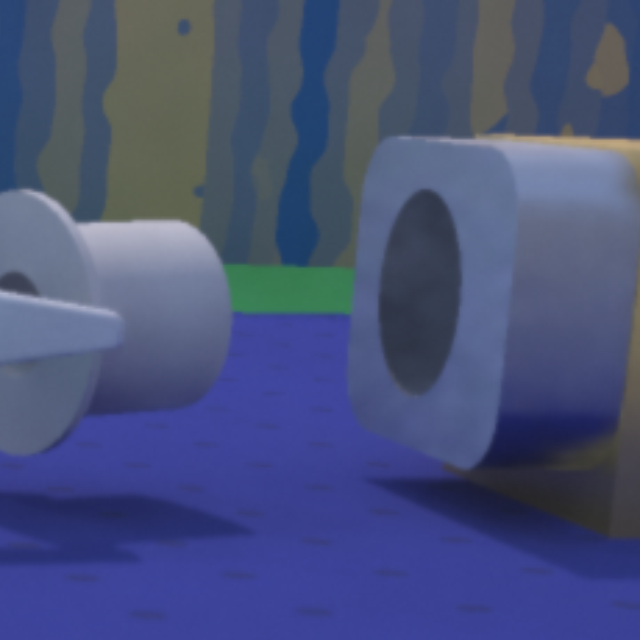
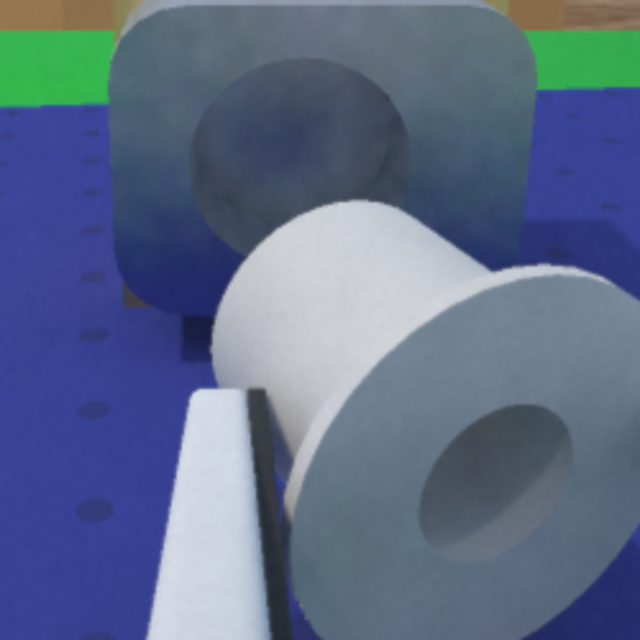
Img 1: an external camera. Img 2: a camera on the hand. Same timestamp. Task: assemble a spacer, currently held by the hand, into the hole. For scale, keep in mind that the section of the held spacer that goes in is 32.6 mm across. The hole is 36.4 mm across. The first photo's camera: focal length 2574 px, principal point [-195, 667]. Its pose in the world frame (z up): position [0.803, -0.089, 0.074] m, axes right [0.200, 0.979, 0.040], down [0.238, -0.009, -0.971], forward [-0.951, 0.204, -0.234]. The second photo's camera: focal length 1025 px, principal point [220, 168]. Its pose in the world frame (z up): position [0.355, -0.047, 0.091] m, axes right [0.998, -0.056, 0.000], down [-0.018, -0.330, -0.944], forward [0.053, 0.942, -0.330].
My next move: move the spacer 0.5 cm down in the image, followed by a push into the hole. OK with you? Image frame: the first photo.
Not yet. That move goes the wrong way. Swing the spacer's back end 3 deg up in the image and 21 deg away from the camera, pivoting on its leading end. Move the spacer 0.5 cm up in the image. Then guide it straight in.

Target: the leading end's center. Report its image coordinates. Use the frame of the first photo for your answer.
[171, 315]

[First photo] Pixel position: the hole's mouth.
[418, 293]

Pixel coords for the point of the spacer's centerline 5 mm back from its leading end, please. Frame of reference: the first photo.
[148, 316]

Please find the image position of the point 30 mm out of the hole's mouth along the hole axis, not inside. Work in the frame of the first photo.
[255, 289]

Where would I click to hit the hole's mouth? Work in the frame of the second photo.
[300, 166]

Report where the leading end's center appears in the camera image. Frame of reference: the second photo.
[334, 324]

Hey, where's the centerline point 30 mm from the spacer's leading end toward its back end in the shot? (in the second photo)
[478, 465]

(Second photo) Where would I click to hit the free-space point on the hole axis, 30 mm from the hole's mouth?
[319, 239]

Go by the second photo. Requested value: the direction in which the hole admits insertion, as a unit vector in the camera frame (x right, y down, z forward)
[-0.02, -0.33, 0.94]

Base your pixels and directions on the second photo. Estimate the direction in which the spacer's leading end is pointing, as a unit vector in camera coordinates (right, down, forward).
[-0.38, -0.33, 0.87]

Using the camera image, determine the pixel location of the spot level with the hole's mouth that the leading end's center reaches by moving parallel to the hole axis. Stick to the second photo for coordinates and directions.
[301, 194]

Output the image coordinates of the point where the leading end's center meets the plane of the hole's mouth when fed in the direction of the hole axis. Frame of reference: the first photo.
[416, 321]

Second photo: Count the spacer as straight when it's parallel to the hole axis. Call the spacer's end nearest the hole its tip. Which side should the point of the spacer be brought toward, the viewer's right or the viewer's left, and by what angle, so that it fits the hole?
The viewer's right, 20°

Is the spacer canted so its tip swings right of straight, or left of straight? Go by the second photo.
Left
